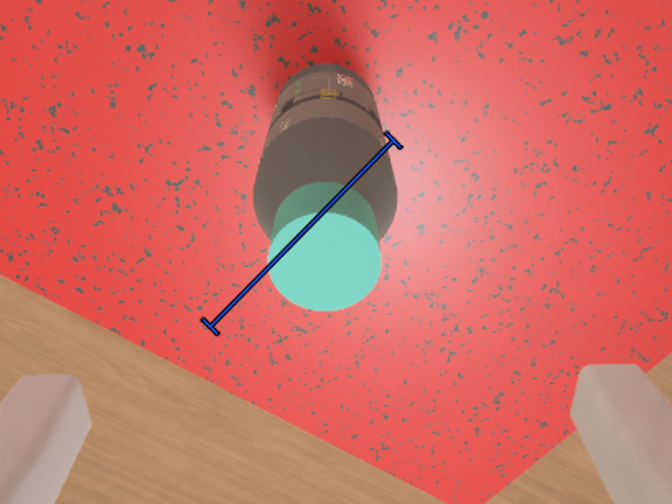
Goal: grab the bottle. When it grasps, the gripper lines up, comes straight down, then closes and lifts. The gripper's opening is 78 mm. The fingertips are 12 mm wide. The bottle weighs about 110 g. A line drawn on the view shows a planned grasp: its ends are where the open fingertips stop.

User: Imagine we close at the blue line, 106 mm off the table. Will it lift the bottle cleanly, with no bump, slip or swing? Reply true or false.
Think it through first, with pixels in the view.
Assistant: Open fingertips: (210, 326) and (393, 140)
Way in: clear.
The fingers overlap it by 20 mm from their tips.
Width at the pads: 29 mm
Once gripped, the pads press on it head-on.
Weight: about 110 g
Center of mass: (325, 161), 3 mm horizontally from the middle of where it's gripped
The pads can hold that.
Answer: true
